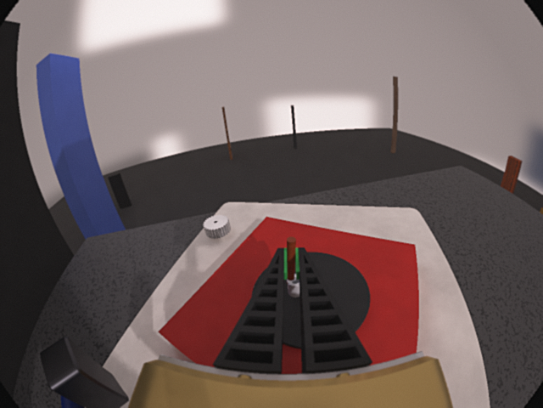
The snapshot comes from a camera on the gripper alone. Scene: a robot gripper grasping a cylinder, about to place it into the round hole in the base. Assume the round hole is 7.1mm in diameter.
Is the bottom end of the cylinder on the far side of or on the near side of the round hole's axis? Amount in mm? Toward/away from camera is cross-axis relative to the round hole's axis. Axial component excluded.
2.1 mm to the near side
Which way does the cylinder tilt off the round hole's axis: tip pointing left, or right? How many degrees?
3 deg left
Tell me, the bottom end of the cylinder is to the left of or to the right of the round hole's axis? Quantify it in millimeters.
3.4 mm left
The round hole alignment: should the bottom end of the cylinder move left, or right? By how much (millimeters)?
3.4 mm right
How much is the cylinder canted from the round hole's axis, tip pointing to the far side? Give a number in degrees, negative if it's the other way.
-1
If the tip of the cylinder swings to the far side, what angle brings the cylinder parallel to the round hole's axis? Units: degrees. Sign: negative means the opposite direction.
1
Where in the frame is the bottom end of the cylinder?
[290, 277]
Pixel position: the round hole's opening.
[295, 280]
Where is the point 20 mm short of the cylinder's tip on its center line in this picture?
[291, 259]
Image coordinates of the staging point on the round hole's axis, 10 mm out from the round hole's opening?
[295, 271]
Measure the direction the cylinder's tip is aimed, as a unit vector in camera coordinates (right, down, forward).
[0.05, 0.88, 0.47]
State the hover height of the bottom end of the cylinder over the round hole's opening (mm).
5.6
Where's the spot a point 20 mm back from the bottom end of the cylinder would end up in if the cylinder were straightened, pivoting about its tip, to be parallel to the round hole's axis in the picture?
[289, 260]
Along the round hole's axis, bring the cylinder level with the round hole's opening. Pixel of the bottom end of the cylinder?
[291, 282]
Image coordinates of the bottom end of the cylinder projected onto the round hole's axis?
[295, 275]
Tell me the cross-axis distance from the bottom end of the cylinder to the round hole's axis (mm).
4.0
